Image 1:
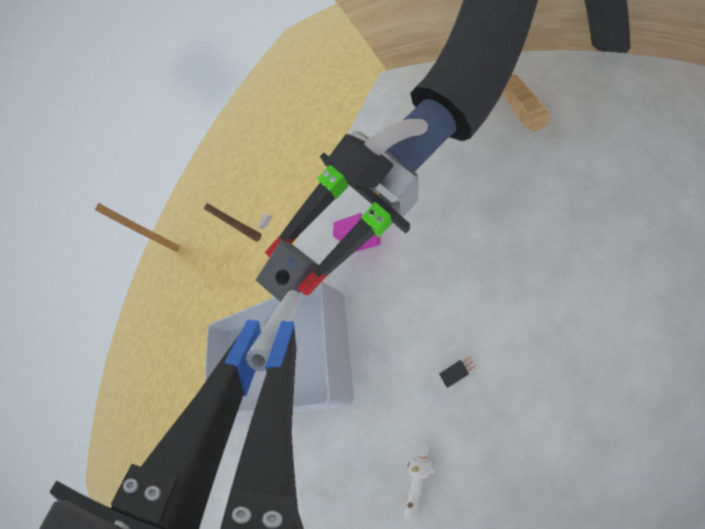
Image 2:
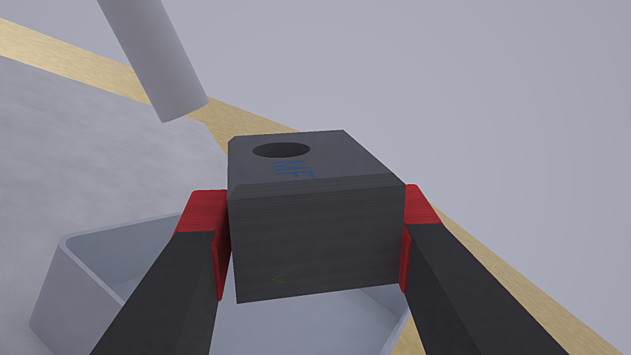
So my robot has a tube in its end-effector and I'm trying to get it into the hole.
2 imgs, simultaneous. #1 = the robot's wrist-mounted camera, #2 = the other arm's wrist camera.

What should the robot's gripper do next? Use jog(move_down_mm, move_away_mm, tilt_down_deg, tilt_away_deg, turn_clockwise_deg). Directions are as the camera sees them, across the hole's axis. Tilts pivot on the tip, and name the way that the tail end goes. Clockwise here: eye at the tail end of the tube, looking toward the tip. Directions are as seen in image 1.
jog(-15.7, 13.8, -13, 15, 0)

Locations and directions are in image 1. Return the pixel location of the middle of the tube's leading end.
[293, 297]

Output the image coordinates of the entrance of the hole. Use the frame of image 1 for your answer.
[282, 277]

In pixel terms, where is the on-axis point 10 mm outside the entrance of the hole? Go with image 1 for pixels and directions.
[276, 276]

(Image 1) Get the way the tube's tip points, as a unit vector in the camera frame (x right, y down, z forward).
[-0.03, -0.16, 0.99]

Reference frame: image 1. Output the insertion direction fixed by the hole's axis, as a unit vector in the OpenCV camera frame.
[0.23, 0.07, 0.97]

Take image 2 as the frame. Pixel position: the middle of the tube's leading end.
[185, 112]

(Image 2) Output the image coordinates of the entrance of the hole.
[281, 149]

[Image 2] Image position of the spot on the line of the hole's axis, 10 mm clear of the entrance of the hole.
[279, 105]

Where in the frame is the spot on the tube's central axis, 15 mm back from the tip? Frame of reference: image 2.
[152, 46]

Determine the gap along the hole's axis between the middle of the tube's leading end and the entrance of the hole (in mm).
9

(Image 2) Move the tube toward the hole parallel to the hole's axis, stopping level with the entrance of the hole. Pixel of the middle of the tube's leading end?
[190, 150]

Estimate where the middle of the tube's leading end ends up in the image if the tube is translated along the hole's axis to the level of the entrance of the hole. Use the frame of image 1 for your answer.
[297, 297]

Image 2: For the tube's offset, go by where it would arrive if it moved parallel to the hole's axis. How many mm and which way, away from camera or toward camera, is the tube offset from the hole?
5 mm away from the camera.

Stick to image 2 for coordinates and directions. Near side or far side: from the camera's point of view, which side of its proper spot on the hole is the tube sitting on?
Far side
